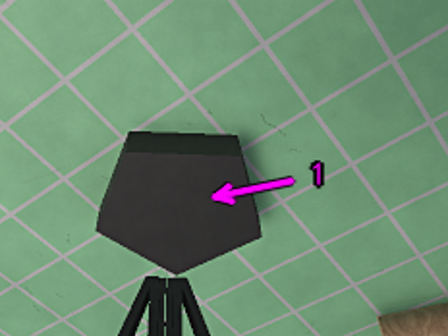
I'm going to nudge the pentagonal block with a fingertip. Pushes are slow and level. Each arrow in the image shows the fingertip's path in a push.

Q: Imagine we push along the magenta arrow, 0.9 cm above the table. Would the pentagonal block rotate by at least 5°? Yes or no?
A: No
